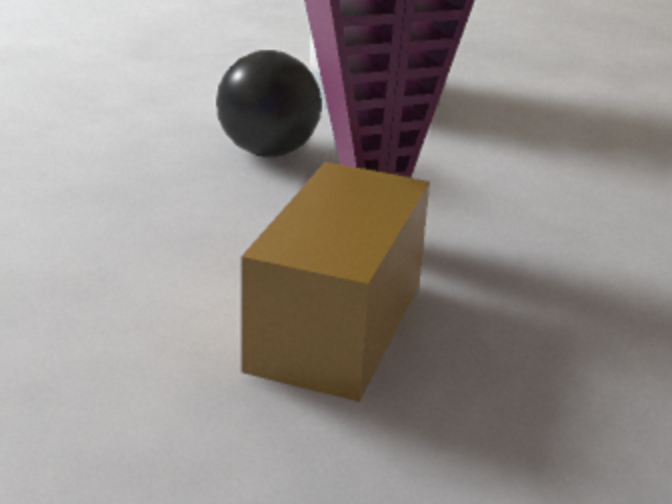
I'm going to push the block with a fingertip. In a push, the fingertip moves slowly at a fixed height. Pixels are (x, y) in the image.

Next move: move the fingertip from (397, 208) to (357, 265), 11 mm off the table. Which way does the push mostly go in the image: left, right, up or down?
down

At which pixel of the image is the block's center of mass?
(340, 271)

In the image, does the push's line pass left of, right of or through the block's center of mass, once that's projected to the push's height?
Through it

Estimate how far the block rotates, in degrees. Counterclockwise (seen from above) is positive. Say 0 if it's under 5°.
0
